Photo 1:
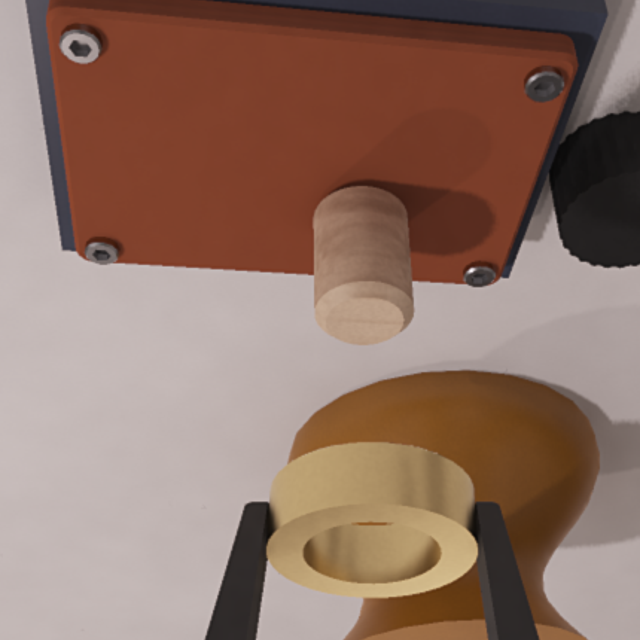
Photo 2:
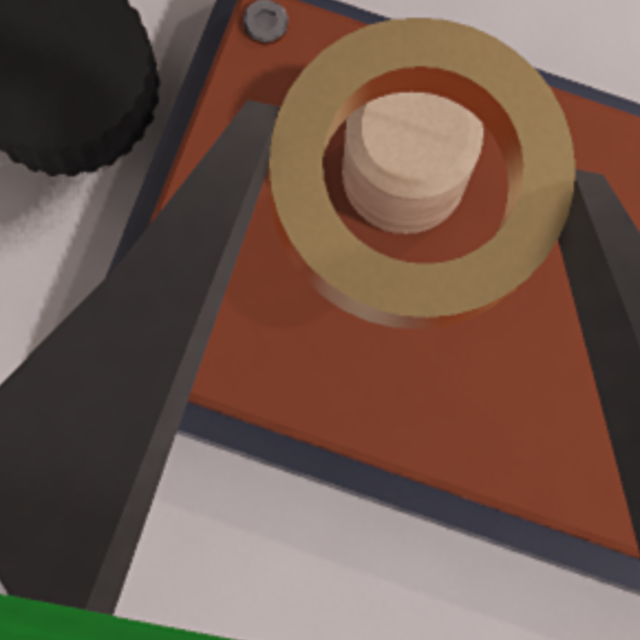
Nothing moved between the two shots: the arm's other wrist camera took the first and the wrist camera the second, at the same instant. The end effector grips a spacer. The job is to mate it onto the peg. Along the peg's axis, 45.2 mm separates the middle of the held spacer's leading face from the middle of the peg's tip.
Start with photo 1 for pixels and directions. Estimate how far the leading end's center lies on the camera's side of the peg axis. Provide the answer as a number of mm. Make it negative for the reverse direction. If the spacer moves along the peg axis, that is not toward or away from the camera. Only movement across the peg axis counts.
18.6
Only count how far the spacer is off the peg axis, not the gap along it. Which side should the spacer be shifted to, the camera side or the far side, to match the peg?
The far side, 18.6 mm.
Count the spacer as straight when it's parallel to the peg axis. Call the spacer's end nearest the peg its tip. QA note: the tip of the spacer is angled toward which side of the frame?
Right
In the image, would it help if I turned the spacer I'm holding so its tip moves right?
No
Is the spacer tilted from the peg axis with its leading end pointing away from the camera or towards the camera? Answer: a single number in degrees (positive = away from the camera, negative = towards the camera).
1
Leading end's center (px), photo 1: (372, 494)
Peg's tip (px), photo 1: (364, 321)
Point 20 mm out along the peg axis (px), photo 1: (368, 415)
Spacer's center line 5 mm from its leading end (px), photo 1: (372, 525)
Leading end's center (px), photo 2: (414, 184)
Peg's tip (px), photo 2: (415, 127)
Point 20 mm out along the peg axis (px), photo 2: (426, 83)
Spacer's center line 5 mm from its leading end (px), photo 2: (418, 173)
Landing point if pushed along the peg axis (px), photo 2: (391, 265)
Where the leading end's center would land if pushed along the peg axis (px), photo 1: (361, 253)
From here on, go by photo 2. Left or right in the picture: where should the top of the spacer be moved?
Left
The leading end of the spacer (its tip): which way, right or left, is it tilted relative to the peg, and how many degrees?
Left, 2°
